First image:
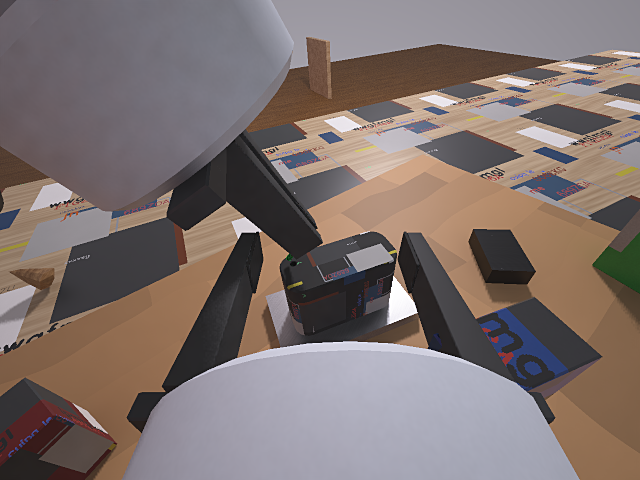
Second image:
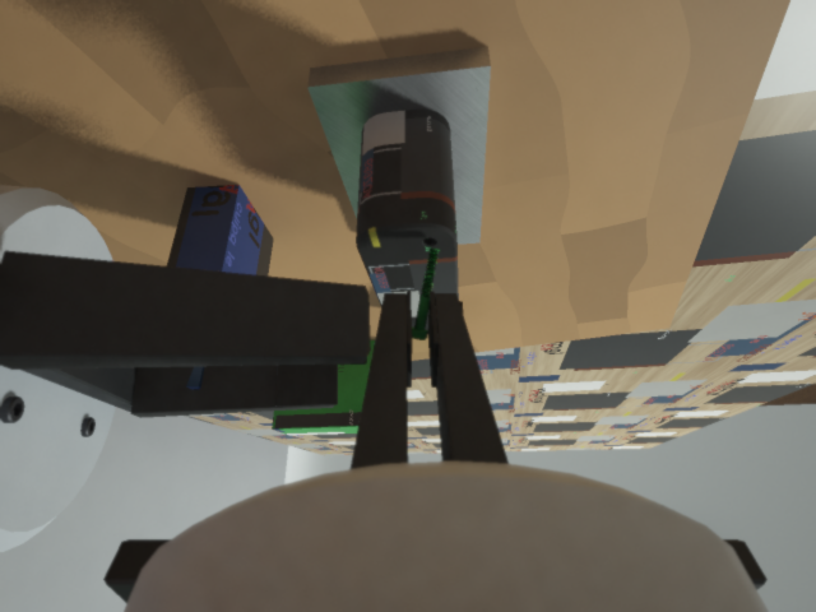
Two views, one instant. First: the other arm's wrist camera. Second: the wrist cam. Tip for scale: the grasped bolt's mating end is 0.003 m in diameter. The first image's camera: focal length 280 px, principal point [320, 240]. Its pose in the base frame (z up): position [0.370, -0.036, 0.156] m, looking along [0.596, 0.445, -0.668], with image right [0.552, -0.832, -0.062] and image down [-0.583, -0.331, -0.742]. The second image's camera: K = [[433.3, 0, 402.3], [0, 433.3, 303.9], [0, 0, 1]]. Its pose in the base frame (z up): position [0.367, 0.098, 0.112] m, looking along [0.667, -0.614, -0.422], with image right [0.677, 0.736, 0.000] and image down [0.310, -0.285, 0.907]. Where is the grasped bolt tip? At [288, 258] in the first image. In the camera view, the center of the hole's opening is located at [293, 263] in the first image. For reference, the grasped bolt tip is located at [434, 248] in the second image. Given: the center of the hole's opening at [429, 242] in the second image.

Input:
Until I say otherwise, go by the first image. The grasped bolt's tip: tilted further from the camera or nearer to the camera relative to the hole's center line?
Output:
further
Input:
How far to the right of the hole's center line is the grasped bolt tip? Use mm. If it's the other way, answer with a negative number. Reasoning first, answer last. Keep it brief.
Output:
Tip at [288, 258], hole at [293, 263]
Gap along the axis ≈ 3.2 mm
Pushed straight in, it lands at [289, 263]
Its miss has a component of 3.7 px to the left
Scale that way ≈ 1.9 px/mm
Offset = 3.7 / 1.9 = 1.9 mm
Answer: -1.9
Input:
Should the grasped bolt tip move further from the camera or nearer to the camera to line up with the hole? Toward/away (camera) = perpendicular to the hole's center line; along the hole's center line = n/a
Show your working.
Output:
The first image: tip at [288, 258], hole at [293, 263]
The second image: tip at [434, 248], hole at [429, 242]
Let g be the gap along the axis, d the offset away from the first image's camera, and s the offset to the right in the first image
s ≈ -2.0 mm
In the first image it looks 2.9 mm out along the axis: 0.7 g + 0.72 d + 0.01 s = 2.9
In the second image it looks 1.2 mm across the axis (right is positive): 0.99 d - 0.1 s = 1.2
Solving: g = 3.1 mm, d = 1.0 mm
Answer: nearer
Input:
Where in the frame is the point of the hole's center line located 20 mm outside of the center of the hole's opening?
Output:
[287, 235]
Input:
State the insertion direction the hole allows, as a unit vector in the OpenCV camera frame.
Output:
[0.06, 0.74, 0.67]
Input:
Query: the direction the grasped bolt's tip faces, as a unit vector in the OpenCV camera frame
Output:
[-0.50, 0.62, 0.61]
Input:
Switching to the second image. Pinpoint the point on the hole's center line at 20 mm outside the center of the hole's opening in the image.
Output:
[431, 311]
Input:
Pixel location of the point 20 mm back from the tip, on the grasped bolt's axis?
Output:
[420, 323]
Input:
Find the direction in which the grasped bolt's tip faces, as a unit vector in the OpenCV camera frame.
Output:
[0.17, -0.98, -0.13]
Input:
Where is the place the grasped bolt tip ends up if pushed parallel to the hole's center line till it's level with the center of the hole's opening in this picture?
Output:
[433, 238]
